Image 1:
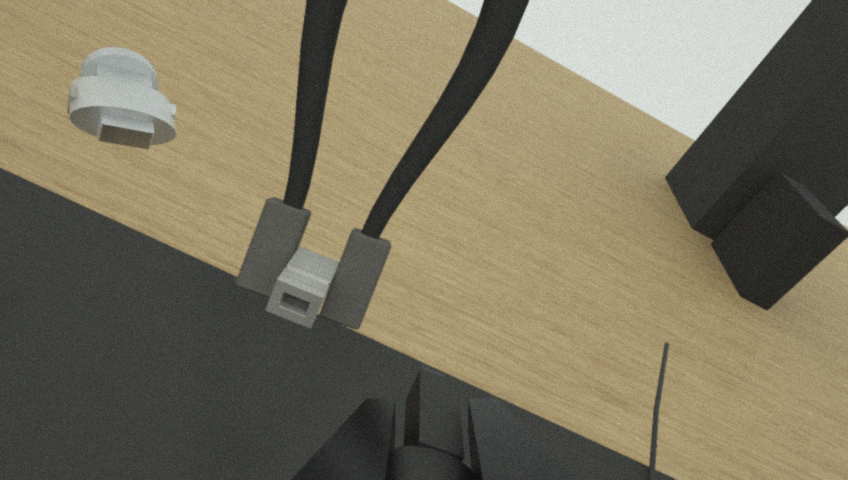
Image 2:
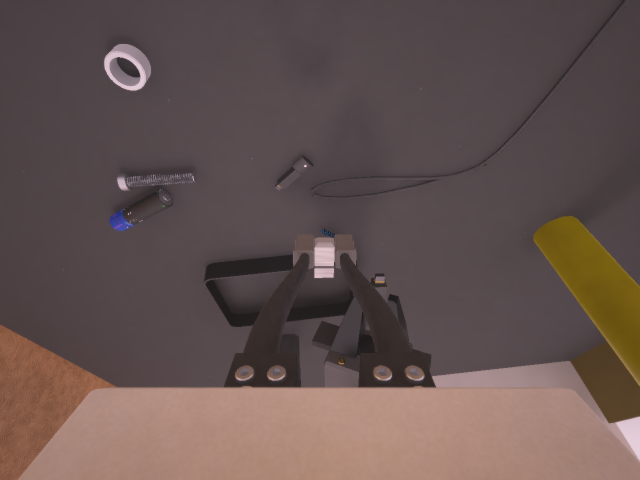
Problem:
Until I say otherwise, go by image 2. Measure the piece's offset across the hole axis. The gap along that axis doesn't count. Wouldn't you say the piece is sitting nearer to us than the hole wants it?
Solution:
No
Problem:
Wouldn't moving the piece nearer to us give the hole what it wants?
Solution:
Yes
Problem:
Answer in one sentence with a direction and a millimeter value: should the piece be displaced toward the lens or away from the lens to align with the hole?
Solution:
It should be displaced 7.7 mm toward the lens.
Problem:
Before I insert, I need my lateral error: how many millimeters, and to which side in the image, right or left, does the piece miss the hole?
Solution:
33.2 mm, right
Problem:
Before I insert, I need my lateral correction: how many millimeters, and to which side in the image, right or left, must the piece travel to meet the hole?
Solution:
33.2 mm, left
